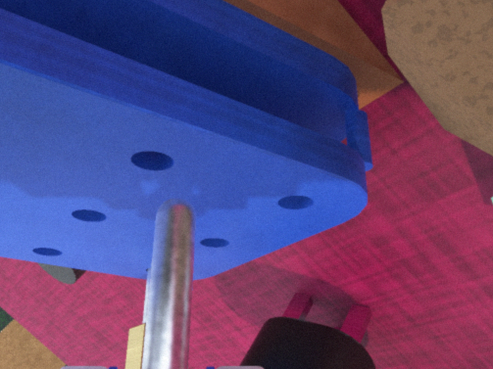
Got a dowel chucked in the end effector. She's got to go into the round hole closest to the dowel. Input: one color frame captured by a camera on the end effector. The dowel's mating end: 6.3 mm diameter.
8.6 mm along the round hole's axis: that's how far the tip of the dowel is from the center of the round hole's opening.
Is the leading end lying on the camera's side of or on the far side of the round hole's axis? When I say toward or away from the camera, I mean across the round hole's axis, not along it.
camera's side
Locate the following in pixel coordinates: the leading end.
[177, 199]
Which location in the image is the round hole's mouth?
[152, 161]
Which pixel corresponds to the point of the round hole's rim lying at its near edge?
[152, 151]
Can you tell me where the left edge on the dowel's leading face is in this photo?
[168, 199]
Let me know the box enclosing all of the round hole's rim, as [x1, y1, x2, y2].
[130, 151, 173, 170]
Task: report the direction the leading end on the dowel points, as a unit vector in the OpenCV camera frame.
[0.00, -0.90, 0.44]
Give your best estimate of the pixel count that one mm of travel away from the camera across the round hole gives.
2.6
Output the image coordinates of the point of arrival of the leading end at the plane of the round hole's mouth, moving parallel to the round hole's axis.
[181, 152]
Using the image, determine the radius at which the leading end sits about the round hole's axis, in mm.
6.3
